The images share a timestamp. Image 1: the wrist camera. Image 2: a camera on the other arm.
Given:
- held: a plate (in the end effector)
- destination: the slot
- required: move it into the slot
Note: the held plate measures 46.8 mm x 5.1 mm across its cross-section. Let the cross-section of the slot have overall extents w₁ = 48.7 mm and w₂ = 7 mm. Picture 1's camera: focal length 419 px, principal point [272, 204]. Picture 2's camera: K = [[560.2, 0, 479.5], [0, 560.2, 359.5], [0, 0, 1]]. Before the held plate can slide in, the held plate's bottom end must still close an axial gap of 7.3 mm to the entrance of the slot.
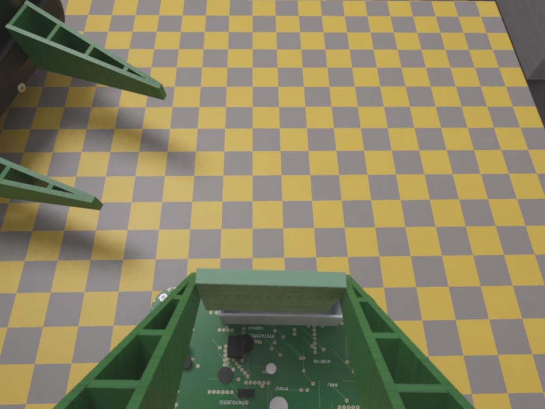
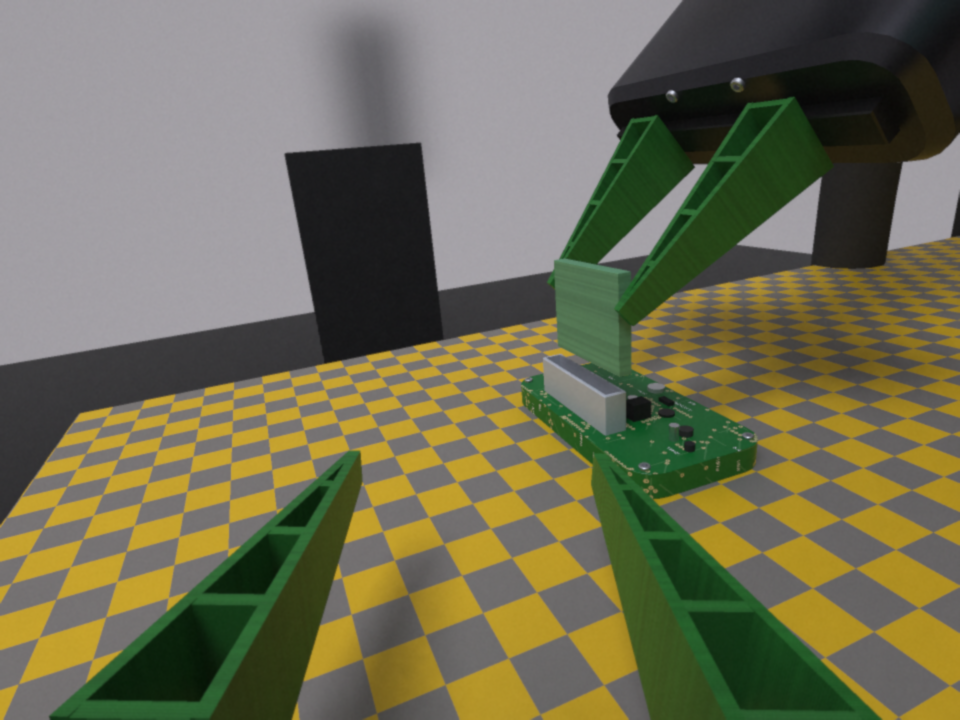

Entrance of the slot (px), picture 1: [281, 305]
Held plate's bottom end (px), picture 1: [266, 305]
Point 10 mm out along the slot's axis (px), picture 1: [282, 299]
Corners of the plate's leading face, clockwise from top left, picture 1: [207, 297], [326, 300], [326, 313], [206, 310]
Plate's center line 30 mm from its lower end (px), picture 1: [270, 284]
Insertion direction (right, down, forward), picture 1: [-0.02, 0.45, 0.89]
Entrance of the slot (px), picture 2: [580, 372]
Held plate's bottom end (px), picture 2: [591, 359]
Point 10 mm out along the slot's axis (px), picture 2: [579, 349]
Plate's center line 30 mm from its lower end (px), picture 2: [589, 284]
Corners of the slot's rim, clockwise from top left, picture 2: [545, 357], [559, 354], [622, 390], [605, 394]
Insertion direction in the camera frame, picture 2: [0.09, 0.94, 0.33]
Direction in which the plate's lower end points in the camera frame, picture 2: [0.09, 0.95, 0.30]
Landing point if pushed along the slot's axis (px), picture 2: [591, 376]
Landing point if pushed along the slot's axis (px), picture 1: [266, 309]
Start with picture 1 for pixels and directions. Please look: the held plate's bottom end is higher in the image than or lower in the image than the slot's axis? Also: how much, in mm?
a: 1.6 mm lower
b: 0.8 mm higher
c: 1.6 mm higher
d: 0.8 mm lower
a
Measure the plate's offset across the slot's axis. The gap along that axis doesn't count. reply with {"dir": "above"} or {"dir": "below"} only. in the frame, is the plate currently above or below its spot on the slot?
{"dir": "below"}
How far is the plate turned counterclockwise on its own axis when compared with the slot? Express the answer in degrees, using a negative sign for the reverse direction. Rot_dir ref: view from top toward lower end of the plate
0
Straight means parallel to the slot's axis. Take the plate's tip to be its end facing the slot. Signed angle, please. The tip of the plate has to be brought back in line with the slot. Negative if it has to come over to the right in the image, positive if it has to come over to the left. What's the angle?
-2°
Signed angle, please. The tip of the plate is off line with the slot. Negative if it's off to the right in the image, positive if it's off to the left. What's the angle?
2°
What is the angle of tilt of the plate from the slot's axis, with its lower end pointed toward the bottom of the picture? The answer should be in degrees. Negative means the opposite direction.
-1
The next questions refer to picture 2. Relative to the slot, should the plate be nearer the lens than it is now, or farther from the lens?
Farther
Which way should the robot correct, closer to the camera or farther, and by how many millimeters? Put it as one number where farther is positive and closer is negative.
+4.3 mm
